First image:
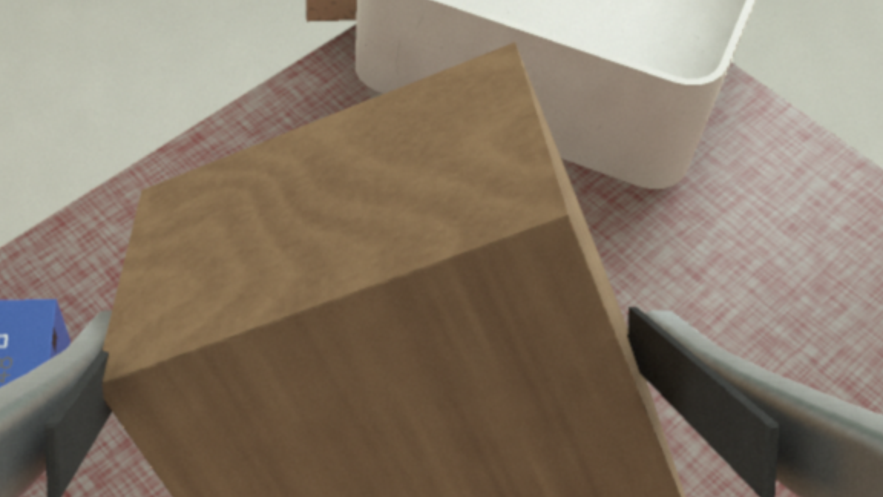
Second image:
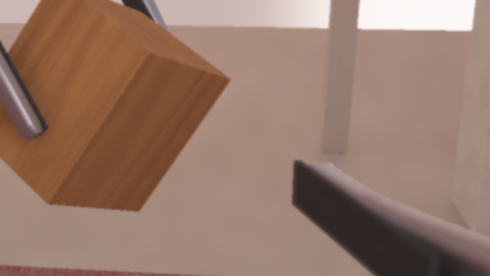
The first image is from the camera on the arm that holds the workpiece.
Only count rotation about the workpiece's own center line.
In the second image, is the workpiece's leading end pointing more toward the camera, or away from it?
toward
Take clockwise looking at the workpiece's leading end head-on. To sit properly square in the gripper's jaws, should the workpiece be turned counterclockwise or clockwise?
counterclockwise
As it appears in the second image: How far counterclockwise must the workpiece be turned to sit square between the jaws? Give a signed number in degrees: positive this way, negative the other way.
24
